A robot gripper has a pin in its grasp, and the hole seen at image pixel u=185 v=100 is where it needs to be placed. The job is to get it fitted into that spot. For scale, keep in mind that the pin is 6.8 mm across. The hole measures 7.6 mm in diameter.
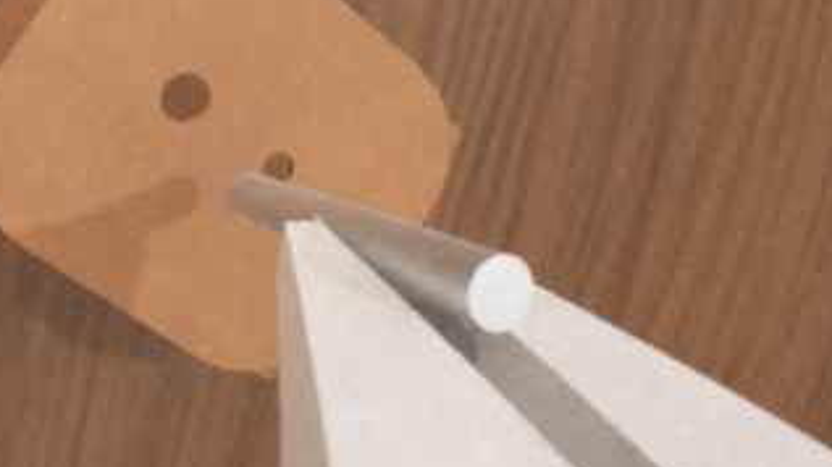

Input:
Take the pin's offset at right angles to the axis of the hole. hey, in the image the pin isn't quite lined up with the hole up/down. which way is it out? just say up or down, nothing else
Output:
down
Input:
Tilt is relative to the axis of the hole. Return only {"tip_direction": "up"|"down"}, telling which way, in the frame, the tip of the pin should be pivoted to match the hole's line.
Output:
{"tip_direction": "up"}
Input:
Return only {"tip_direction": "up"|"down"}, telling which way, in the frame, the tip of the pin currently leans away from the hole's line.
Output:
{"tip_direction": "down"}
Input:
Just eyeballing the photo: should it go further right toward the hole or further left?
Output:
It should go further left.
